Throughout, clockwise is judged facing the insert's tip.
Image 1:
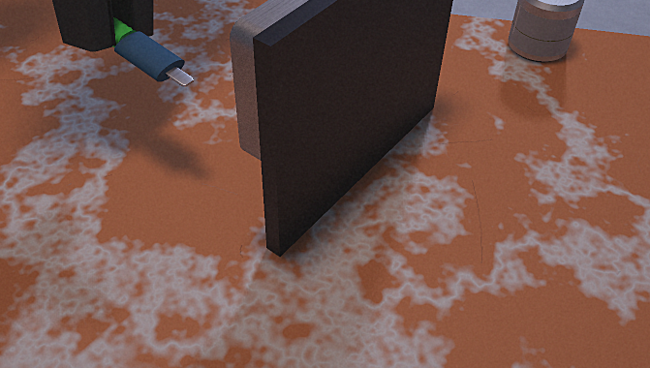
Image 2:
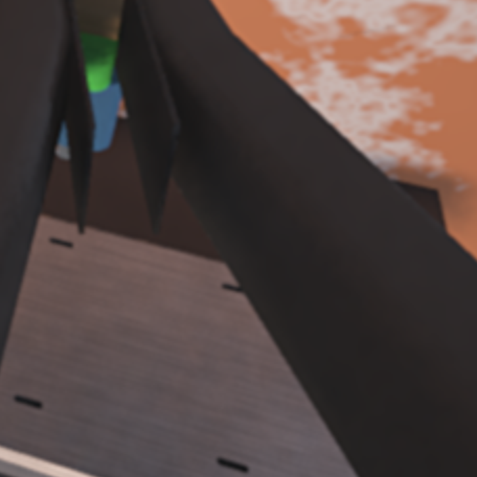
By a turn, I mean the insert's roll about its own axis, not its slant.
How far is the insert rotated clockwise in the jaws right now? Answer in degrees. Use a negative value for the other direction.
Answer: -15.6

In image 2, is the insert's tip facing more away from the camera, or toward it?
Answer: Away
